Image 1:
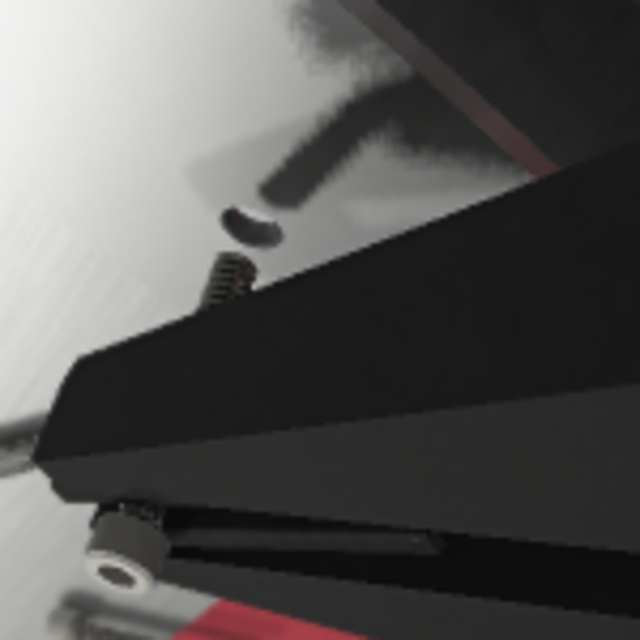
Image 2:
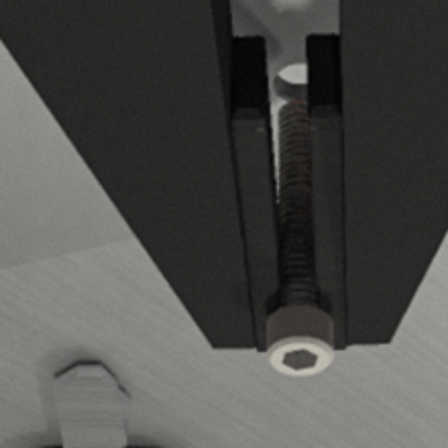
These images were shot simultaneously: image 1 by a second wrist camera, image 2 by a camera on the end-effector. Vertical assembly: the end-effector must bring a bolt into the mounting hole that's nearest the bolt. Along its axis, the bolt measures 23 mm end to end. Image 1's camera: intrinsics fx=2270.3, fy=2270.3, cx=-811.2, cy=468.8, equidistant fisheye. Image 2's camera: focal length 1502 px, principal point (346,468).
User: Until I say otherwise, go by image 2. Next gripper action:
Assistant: It's lined up and straight, so push it straight in.
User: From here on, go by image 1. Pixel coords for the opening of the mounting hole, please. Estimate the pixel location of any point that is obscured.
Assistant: (251,228)
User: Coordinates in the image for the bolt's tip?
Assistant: (236,263)
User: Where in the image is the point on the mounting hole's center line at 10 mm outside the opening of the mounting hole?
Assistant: (204,357)
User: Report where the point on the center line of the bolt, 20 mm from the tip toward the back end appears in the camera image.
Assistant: (132,535)
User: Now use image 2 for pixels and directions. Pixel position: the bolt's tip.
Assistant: (297,112)
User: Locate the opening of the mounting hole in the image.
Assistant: (300,84)
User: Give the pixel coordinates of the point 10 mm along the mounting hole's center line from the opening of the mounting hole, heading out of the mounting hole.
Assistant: (302,183)
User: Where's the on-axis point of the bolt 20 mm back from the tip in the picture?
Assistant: (299,326)
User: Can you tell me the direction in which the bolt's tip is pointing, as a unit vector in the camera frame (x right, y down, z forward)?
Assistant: [-0.03, -0.86, 0.50]
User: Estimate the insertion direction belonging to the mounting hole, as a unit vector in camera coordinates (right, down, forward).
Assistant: [-0.03, -0.87, 0.50]
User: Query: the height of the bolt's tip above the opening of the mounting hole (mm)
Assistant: 3.0 mm
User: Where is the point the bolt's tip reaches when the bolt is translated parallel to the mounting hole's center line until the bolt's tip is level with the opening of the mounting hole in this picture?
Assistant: (296,83)
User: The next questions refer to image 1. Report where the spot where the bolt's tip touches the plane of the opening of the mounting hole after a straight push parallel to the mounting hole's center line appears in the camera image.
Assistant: (250,225)
